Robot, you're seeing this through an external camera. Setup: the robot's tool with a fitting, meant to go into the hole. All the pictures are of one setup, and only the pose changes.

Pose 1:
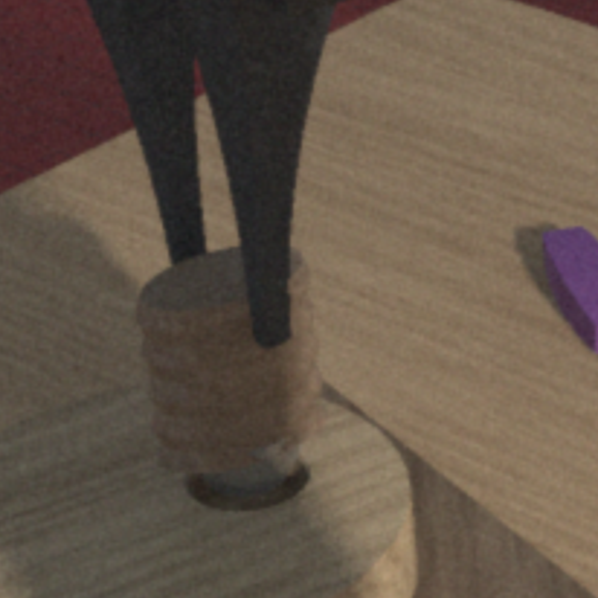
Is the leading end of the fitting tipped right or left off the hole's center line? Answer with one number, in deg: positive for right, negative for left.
0
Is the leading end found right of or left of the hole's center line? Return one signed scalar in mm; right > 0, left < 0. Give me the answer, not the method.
0.0
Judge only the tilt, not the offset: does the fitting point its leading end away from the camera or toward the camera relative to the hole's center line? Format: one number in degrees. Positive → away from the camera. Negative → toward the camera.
0
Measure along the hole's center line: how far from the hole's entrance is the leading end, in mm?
0.1 mm

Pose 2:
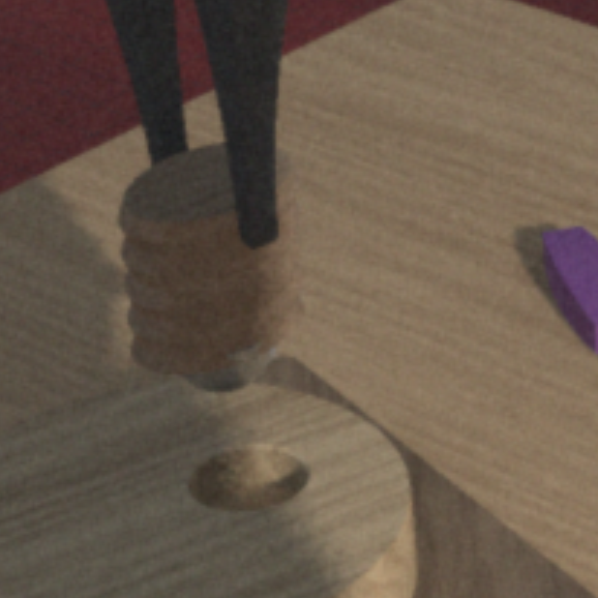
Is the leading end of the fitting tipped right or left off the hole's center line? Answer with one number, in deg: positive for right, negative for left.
-3
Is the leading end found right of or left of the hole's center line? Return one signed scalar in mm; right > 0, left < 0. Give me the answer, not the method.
-2.6
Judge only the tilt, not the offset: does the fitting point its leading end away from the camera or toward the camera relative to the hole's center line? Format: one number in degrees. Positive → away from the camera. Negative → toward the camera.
10
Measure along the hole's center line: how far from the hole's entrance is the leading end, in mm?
25.7 mm
